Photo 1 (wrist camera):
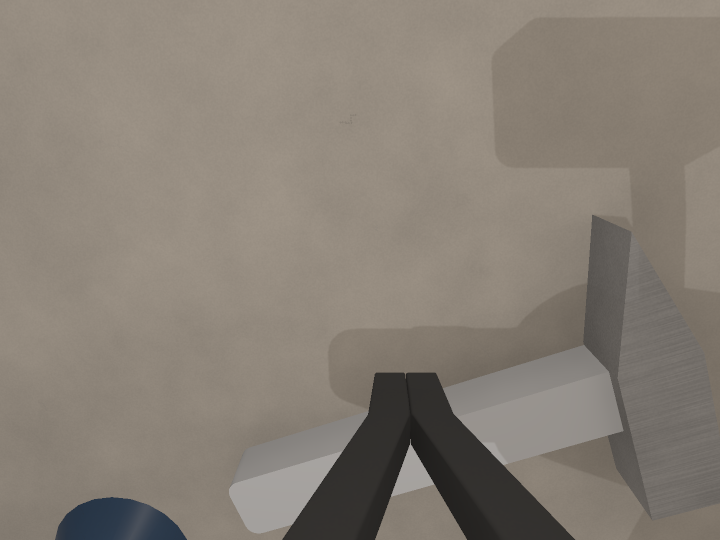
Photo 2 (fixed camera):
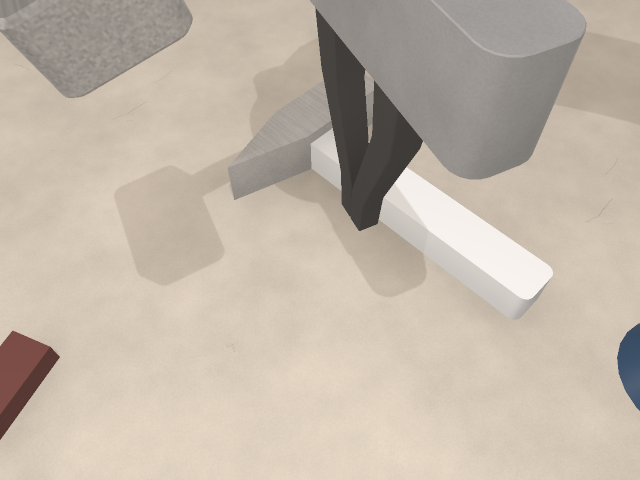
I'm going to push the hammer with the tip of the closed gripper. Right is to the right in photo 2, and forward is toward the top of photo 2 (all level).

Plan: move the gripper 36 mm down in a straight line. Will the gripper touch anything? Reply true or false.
false
